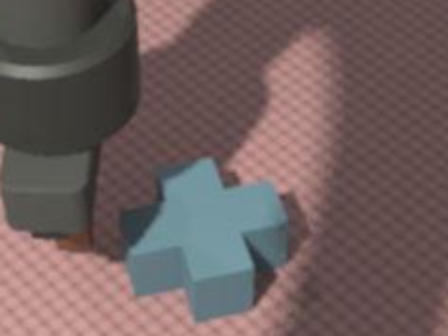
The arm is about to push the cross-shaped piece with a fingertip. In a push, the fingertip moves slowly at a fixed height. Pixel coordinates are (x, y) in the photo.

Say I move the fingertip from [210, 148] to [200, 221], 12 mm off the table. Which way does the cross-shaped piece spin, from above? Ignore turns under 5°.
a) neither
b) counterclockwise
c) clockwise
a
